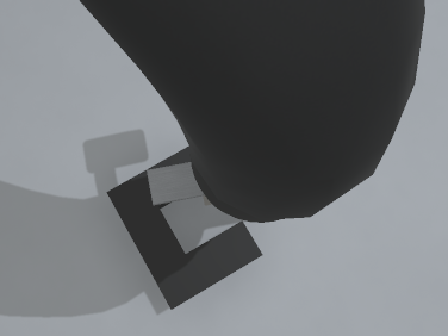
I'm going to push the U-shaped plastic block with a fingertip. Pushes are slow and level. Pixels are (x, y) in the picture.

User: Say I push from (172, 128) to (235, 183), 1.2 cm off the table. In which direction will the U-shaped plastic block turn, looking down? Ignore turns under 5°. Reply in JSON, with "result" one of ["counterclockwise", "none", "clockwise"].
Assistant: {"result": "clockwise"}
